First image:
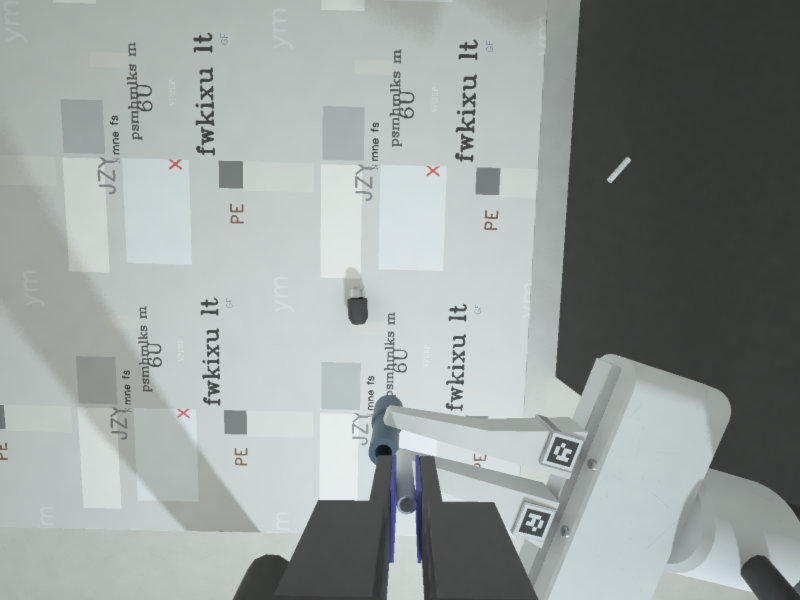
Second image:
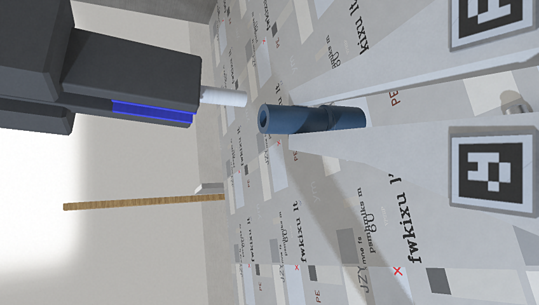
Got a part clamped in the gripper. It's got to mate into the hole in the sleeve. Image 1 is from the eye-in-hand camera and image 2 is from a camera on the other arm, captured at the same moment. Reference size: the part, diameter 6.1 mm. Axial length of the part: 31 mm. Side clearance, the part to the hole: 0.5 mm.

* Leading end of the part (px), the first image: (403, 456)
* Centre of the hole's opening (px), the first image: (383, 452)
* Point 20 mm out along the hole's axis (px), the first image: (380, 479)
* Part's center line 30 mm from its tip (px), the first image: (406, 502)
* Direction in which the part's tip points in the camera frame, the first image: [-0.03, -0.07, 1.00]
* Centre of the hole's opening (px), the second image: (263, 118)
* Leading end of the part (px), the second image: (244, 99)
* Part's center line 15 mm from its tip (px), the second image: (205, 94)
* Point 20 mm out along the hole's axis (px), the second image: (215, 116)
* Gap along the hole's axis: 10.6 mm
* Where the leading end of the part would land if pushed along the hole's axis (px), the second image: (269, 101)
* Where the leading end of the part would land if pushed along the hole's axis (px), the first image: (403, 443)

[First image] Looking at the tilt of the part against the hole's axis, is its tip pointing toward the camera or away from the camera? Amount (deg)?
Away, 2°

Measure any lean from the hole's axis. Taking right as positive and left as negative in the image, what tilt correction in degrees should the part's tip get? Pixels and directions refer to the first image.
2°

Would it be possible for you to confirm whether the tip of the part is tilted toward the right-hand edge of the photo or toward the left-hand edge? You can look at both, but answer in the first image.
It is tilted toward the left-hand edge.

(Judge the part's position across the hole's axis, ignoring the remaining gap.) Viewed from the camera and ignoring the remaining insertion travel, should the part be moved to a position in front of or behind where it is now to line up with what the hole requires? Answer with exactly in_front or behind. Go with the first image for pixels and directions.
behind

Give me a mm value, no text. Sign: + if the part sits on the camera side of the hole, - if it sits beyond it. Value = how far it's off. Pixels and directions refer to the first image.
4.6

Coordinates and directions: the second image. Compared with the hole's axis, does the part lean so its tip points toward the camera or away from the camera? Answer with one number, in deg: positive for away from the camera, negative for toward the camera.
2

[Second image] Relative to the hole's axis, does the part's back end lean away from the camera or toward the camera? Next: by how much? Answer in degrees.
Toward, 2°

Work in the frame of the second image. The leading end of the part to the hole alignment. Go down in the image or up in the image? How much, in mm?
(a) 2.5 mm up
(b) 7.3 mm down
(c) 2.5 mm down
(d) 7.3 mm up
b

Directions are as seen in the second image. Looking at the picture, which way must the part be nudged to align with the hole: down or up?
Down
